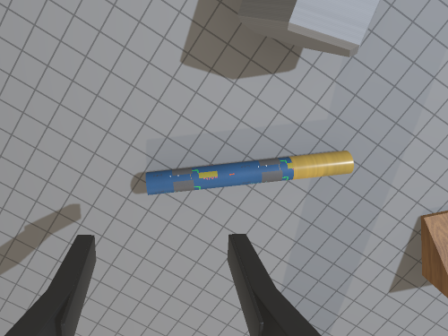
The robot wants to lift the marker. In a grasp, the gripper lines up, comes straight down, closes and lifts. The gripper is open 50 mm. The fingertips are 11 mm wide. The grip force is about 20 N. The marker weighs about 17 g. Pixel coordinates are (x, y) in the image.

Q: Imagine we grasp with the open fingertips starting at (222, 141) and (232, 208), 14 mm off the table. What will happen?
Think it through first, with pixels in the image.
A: Way in: clear.
The fingers overlap it by 2 mm from their tips.
They meet a corner or a slope.
That's too steep for friction to hold.
Answer: It slips out of the fingers as they lift.
